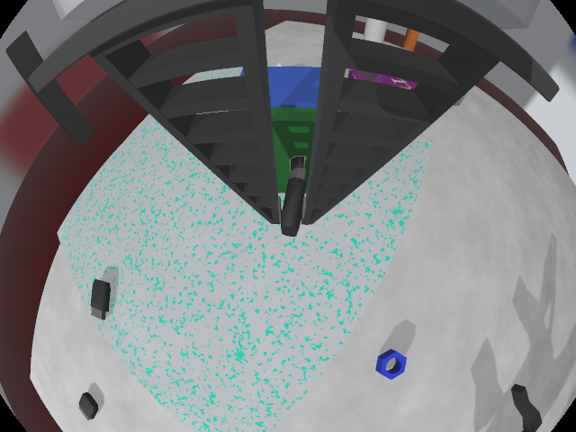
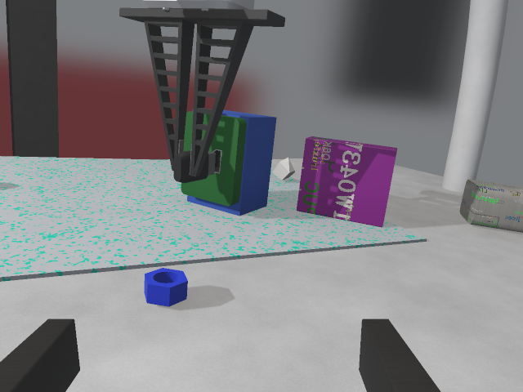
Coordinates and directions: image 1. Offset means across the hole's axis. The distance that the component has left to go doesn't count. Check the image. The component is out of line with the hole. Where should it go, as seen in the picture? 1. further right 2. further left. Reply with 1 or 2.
2

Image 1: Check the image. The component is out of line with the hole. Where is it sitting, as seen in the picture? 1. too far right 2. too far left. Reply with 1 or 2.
1

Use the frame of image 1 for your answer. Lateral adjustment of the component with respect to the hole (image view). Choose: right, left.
Left

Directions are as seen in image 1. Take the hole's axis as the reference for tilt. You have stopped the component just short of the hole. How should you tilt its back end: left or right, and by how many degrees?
Right, 9°

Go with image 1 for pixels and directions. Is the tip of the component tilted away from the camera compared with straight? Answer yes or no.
no

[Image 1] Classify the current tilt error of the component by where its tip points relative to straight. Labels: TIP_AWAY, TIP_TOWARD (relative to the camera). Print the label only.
TIP_TOWARD

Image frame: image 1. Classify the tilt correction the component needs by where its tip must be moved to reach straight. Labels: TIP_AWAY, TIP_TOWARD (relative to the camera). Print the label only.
TIP_AWAY
